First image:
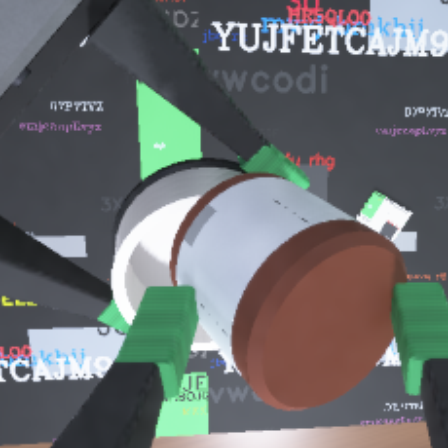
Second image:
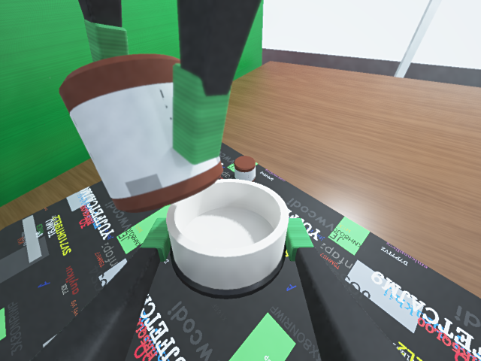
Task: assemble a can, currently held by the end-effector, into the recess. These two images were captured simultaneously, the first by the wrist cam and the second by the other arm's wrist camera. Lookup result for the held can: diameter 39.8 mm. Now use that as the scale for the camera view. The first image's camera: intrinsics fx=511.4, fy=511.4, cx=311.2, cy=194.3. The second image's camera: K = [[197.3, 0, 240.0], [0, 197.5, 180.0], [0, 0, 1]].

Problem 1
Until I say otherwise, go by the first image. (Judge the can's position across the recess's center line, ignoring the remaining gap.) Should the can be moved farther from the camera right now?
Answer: Yes

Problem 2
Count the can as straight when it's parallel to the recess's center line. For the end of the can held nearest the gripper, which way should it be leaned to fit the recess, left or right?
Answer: left

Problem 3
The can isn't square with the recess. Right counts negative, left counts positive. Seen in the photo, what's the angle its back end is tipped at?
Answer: -21°

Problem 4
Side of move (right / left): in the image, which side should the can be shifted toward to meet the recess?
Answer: Left

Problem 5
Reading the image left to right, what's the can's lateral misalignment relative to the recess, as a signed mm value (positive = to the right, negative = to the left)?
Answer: +9.9 mm
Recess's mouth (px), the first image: (211, 278)
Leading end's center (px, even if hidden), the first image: (242, 244)
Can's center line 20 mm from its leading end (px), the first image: (285, 281)
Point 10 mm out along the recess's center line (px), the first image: (215, 299)
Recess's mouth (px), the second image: (228, 207)
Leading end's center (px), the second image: (175, 189)
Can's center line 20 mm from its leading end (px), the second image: (155, 138)
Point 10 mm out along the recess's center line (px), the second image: (228, 189)
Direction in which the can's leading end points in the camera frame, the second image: [0.27, 0.92, 0.27]
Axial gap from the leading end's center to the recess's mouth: 15.7 mm
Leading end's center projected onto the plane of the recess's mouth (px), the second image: (180, 220)
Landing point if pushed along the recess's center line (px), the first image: (234, 214)
